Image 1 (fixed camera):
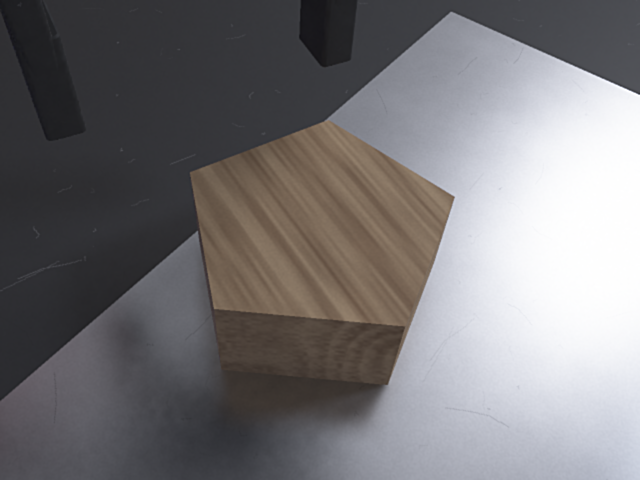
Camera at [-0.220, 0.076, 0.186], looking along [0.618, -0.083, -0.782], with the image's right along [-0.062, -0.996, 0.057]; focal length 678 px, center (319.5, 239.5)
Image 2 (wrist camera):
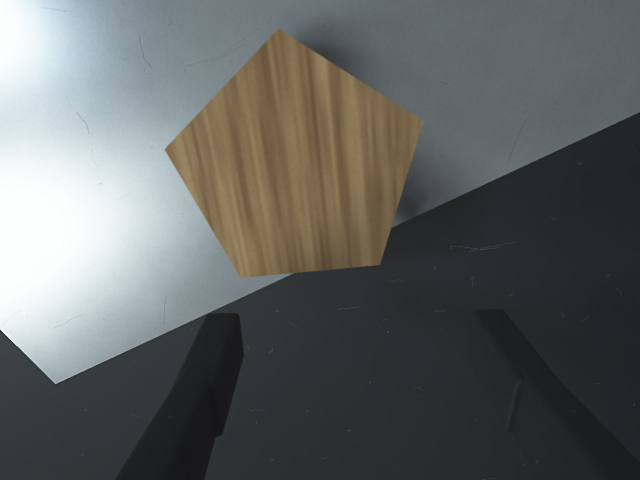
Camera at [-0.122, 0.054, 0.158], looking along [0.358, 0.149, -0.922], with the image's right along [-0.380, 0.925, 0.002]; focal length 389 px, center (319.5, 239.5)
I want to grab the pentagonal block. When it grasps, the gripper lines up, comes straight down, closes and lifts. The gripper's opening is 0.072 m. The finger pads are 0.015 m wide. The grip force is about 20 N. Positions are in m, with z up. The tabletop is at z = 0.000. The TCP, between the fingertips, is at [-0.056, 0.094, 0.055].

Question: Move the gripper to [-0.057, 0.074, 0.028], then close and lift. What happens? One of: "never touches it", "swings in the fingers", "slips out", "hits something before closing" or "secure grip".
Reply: secure grip

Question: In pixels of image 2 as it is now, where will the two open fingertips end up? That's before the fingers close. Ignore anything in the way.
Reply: [206, 273] and [397, 270]
